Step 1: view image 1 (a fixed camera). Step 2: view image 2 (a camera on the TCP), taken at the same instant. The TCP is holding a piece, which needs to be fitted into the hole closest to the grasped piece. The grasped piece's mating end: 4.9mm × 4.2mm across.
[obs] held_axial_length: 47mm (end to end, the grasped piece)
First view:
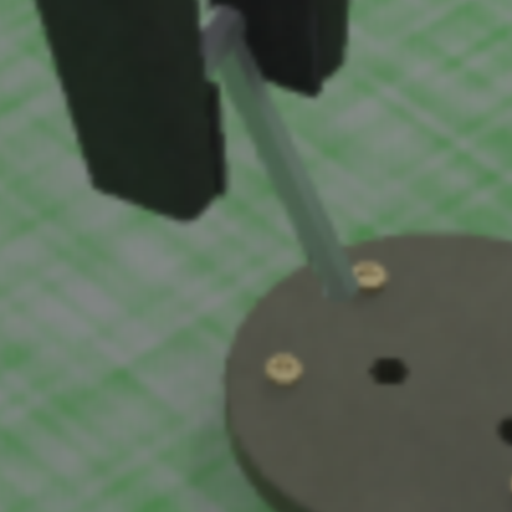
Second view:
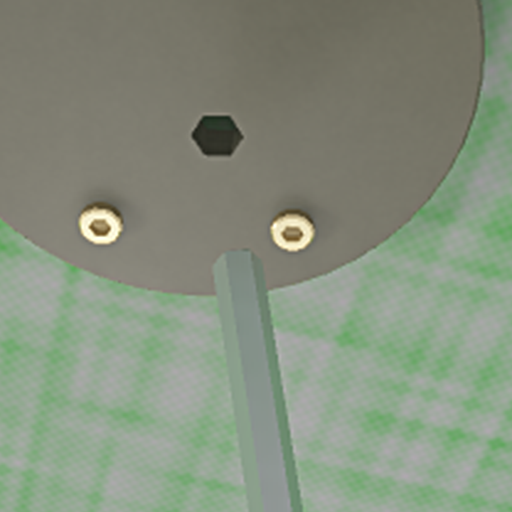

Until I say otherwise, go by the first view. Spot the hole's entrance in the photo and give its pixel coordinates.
(388, 371)
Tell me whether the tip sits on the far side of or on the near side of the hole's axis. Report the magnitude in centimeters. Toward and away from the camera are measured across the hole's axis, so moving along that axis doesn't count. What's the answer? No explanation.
0.05 cm to the far side
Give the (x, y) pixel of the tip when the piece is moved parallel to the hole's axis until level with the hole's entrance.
(342, 367)
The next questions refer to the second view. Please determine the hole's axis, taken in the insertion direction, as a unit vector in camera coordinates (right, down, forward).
[0.03, -0.75, 0.66]
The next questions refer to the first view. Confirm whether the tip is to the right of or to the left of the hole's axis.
left
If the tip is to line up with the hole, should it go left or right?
right
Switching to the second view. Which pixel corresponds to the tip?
(236, 260)
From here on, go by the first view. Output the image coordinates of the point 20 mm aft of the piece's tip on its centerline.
(289, 178)
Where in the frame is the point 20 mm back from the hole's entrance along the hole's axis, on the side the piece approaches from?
(391, 255)
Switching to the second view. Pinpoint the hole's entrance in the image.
(217, 136)
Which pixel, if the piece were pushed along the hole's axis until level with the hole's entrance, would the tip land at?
(243, 181)
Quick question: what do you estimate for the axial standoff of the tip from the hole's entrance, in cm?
1.31
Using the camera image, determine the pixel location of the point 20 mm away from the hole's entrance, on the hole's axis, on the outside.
(204, 260)
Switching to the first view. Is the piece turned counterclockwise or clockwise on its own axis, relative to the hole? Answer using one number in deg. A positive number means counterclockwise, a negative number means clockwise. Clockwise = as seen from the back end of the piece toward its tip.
1
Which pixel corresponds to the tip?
(343, 291)
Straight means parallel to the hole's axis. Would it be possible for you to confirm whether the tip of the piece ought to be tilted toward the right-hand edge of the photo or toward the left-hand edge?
It ought to be tilted toward the left-hand edge.
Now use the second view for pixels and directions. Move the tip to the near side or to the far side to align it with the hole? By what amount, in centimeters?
0.50 cm to the near side
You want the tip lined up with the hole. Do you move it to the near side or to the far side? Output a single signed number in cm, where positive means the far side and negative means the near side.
-0.50
